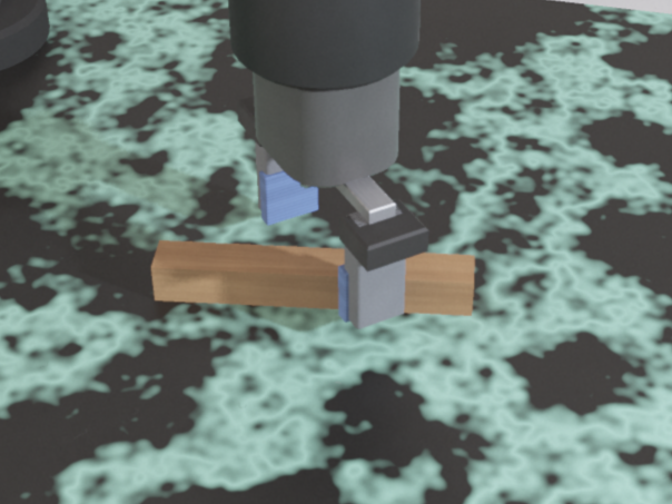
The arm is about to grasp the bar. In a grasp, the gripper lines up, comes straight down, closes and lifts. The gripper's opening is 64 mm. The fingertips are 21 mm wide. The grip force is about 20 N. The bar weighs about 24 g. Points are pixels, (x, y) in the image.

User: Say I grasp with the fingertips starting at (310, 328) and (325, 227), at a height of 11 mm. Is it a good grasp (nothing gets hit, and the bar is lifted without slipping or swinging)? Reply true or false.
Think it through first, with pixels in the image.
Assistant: Way in: clear.
The fingers overlap it by 6 mm from their tips.
Width at the pads: 17 mm
Once gripped, the pads press on it head-on.
Weight: about 24 g
Center of mass: (314, 277), 2 mm horizontally from the middle of where it's gripped
The pads can hold that.
Answer: true
